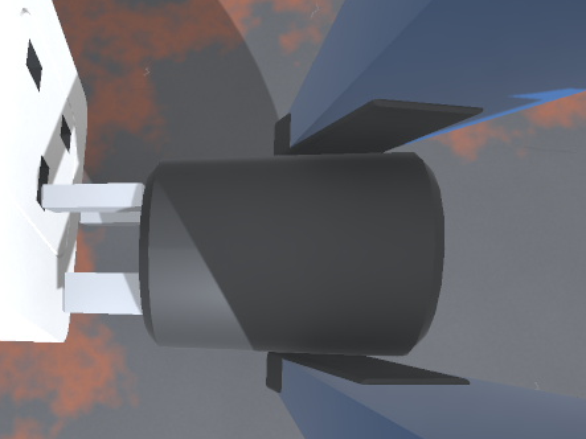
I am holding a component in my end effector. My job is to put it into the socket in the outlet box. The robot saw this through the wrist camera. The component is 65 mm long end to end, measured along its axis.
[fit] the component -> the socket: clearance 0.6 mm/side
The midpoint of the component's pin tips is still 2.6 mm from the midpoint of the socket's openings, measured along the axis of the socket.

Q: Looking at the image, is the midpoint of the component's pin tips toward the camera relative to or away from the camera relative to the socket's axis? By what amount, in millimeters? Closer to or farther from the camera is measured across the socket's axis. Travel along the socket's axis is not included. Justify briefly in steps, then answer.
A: Tip at [65, 255], socket at [47, 147]
Gap along the axis ≈ 2.6 mm
Pushed straight in, it lands at [53, 255]
Its miss has a component of 3.5 px away from the camera
Scale that way ≈ 1.5 px/mm
Offset = 3.5 / 1.5 = 2.3 mm
=> away, 2.3 mm

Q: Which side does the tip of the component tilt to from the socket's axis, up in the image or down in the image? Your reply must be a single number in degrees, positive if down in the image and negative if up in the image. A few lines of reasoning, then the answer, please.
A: Tip at [65, 255]
50 mm back along its center line: [324, 256]
If it were straight, that would be at [321, 259]
The difference has a component of 4.4 px up in the image
At about 5.33 px/mm, that's 4.4 / 5.33 = 0.8 mm
Its tail end leans asin(0.8 / 50) = 1° that way, so its tip points down in the image
=> 1

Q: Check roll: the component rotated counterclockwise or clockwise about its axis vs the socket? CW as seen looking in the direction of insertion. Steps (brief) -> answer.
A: Across its tip, its midline runs from [65, 312] to [66, 198]
Matched to the socket, that would run from [59, 310] to [71, 202]
So it's rolled about 16° counterclockwise
=> counterclockwise

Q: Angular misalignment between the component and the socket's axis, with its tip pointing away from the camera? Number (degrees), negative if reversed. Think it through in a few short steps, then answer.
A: If it were straight, the component would be seen about 75° from end-on
It's seen about 71° from end-on
Its tail end leans 75 - 71 = 4° toward the camera, so its tip points away from the camera
=> 4

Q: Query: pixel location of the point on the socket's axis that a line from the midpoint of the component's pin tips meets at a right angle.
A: [60, 147]
